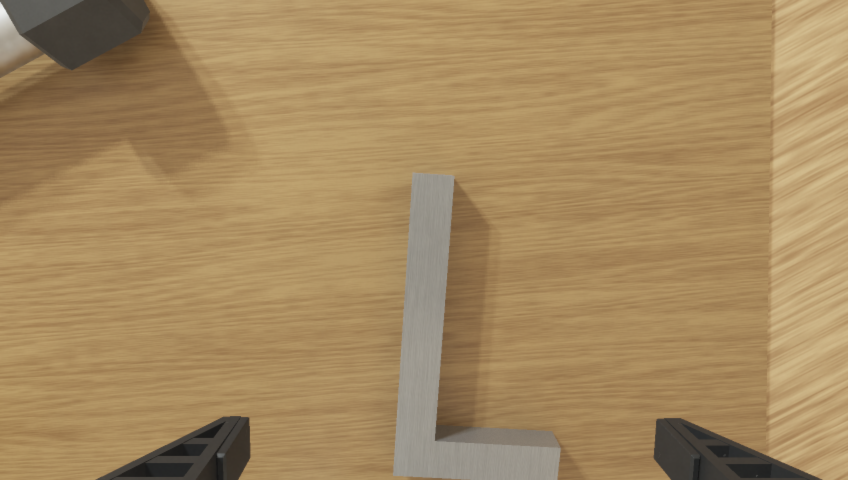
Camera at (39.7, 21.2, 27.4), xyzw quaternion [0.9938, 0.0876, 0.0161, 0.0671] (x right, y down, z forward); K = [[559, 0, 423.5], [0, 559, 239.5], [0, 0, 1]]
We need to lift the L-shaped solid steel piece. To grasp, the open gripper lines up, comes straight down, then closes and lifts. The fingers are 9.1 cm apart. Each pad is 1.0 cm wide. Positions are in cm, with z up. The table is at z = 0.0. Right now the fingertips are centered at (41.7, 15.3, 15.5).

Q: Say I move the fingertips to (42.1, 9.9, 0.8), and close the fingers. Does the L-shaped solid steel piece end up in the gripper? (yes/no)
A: yes
